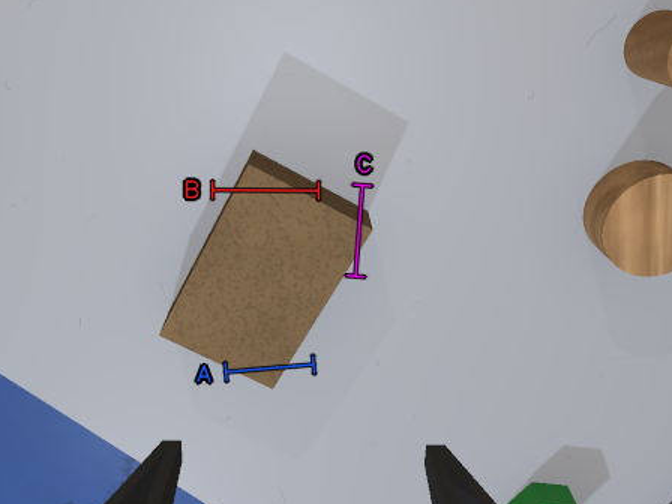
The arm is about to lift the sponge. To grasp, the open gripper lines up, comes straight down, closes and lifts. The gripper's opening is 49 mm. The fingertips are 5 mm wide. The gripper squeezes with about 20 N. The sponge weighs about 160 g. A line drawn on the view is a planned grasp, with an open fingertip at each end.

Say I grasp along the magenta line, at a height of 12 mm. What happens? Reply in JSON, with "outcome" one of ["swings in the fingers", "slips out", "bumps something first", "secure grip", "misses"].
{"outcome": "slips out"}
